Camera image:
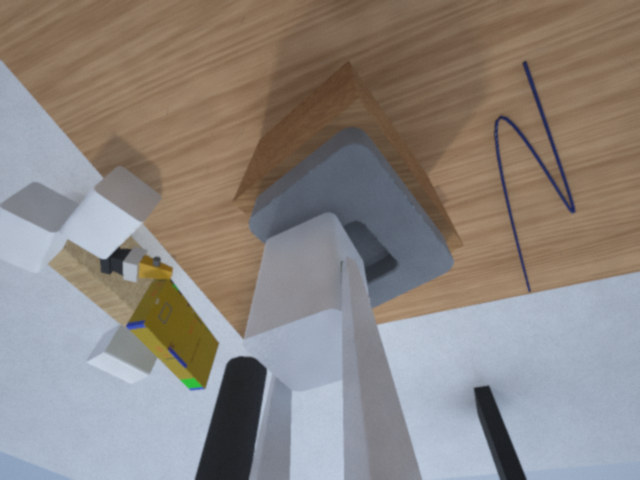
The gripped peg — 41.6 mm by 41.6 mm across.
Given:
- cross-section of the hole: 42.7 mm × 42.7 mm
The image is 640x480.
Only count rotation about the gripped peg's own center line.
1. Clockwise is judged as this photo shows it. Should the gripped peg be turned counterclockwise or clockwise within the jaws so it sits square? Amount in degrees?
32° counterclockwise

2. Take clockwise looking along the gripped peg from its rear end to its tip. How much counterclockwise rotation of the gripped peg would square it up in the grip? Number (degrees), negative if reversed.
32

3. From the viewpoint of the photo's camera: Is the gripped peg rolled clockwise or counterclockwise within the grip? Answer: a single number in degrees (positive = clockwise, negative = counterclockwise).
32

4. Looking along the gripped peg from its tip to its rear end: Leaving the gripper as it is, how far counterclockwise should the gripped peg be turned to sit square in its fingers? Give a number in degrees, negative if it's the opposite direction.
-32
